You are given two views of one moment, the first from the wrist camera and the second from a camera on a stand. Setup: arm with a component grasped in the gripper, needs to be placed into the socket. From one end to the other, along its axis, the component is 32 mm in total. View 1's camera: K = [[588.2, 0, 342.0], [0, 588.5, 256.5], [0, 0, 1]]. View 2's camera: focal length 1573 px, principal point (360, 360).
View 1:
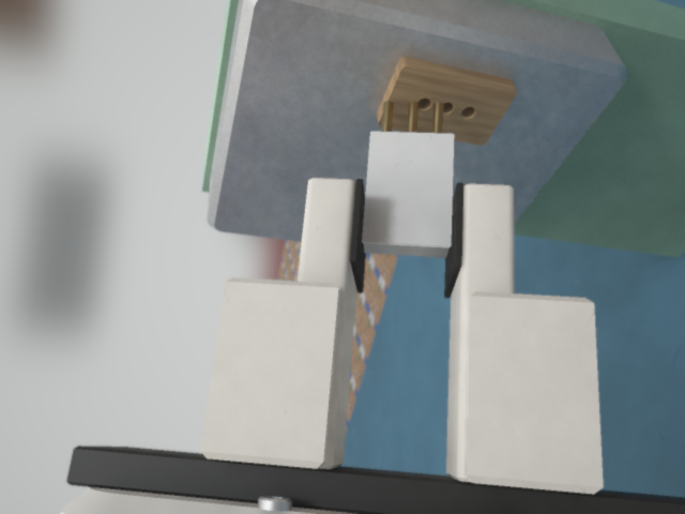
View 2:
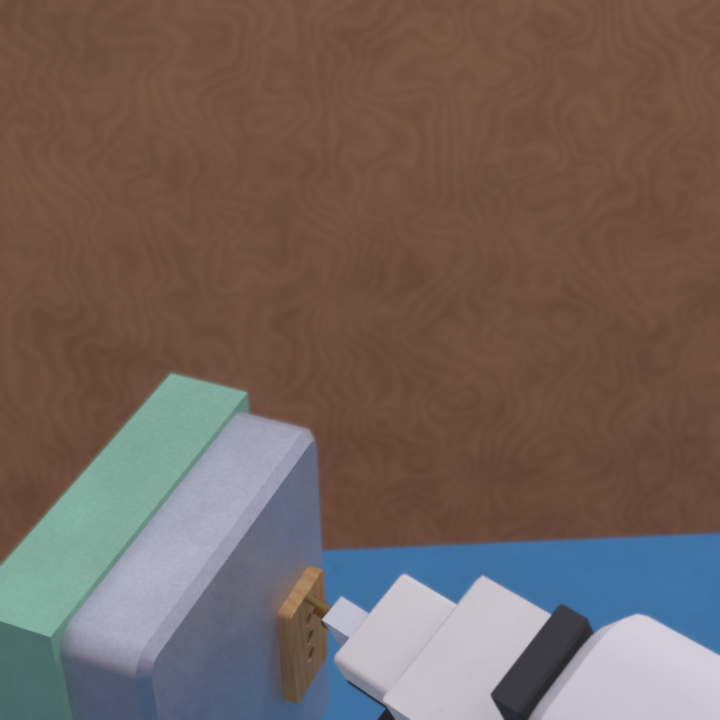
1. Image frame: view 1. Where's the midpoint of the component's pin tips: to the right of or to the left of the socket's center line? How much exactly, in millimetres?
Left, 6.3 mm

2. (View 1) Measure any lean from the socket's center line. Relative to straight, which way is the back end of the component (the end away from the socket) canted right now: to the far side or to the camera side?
Far side

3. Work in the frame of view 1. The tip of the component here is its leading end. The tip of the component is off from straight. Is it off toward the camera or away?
toward

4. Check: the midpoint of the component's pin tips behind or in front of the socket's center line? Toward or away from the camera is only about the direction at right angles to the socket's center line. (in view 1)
In front

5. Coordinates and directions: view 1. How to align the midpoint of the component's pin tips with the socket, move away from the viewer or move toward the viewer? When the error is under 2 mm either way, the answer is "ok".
Away

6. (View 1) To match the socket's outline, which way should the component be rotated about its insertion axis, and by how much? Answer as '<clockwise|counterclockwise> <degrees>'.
clockwise 21.2

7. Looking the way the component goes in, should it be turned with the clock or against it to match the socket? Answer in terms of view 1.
With it

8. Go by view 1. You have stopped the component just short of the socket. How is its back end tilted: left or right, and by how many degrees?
Left, 14.5°

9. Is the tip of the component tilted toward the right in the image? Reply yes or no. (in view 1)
yes
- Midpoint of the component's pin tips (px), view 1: (413, 104)
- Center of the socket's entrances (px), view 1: (446, 108)
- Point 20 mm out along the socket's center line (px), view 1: (466, 176)
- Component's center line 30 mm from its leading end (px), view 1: (406, 242)
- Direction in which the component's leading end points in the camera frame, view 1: [0.08, -0.95, 0.31]
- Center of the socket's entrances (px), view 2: (310, 637)
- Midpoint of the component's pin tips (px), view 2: (316, 609)
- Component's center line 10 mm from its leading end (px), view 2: (350, 631)
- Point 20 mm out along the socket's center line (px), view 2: (399, 664)
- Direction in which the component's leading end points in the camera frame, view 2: [-0.71, -0.35, 0.61]
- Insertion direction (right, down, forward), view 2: [-0.92, -0.21, 0.33]
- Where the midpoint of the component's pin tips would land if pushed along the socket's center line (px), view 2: (309, 607)
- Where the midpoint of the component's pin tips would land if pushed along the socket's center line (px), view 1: (412, 99)
